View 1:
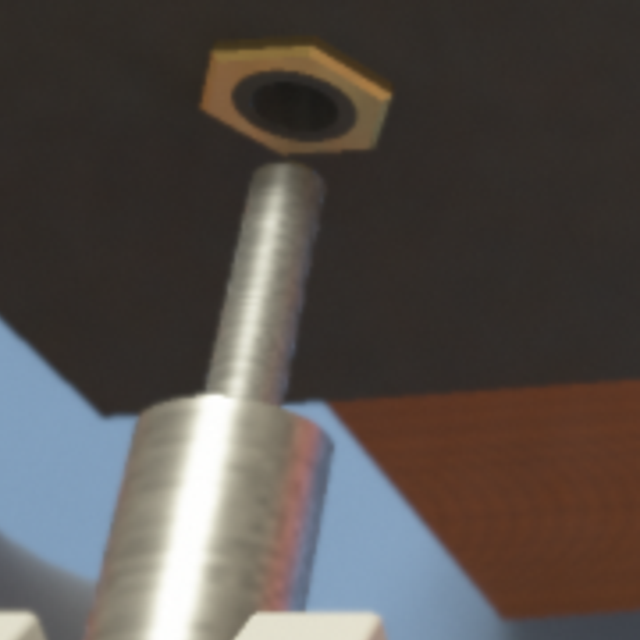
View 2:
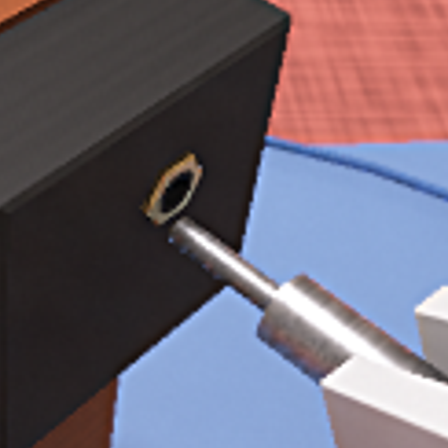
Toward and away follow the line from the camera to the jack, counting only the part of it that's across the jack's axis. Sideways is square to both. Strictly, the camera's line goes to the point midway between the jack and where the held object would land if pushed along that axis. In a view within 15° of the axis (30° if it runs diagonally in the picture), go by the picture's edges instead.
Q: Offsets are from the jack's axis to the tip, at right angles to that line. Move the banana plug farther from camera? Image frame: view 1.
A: No
